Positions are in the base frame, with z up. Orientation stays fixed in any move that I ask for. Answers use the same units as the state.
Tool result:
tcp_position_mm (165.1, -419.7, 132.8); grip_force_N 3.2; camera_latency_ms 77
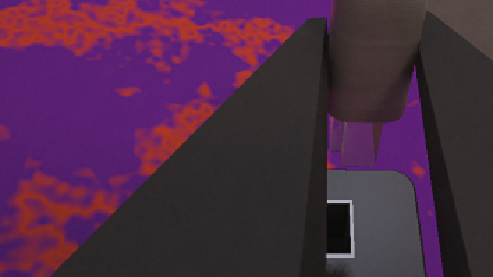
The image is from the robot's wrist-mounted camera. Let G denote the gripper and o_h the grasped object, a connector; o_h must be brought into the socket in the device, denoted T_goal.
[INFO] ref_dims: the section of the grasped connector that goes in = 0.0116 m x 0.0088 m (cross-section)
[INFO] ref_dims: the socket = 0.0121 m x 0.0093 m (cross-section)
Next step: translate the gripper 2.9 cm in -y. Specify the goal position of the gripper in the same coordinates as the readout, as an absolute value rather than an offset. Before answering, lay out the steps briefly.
Now at (165.1, -419.7, 132.8)
Move by (0.0, -29.0, 0.0)
x: 165.1 + 0.0 = 165.1
y: -419.7 - 29.0 = -448.7
z: 132.8 + 0.0 = 132.8
Answer: (165.1, -448.7, 132.8)
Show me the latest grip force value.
3.2 N
